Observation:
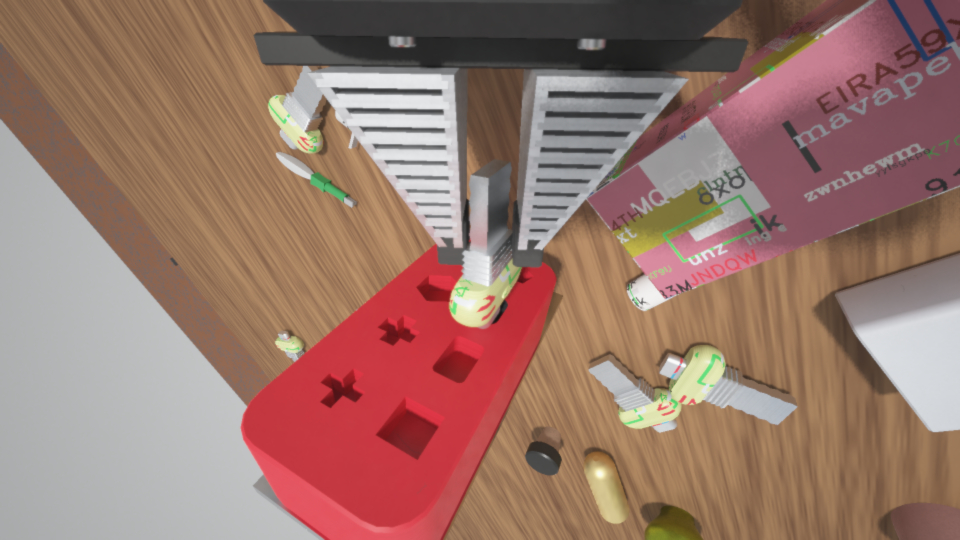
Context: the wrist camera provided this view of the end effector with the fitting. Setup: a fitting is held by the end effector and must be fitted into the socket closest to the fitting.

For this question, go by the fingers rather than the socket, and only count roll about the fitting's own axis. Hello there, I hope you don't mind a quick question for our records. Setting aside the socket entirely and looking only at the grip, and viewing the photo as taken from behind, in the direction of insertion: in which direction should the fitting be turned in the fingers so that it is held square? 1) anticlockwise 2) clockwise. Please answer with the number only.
1
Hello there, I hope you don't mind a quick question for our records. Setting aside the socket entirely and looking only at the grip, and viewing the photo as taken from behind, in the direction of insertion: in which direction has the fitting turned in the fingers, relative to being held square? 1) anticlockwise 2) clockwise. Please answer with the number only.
2
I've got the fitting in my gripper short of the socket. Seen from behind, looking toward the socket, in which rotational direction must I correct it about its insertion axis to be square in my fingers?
Counter-clockwise
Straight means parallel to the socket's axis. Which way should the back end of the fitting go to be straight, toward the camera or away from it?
Toward the camera, by 2°.
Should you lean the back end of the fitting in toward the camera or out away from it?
toward
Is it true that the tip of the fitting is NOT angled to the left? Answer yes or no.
yes
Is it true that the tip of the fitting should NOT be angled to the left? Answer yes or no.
no
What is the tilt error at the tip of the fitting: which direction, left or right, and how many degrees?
Right, 5°
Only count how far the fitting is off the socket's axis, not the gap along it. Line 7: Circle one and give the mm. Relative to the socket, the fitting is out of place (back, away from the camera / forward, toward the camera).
Forward, toward the camera, 5 mm
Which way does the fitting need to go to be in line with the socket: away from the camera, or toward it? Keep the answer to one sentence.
It needs to go away from the camera.
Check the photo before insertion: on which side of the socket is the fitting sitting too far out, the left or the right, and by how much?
The left, 2 mm
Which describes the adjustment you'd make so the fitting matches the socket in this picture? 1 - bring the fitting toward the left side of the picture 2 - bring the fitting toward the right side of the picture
2
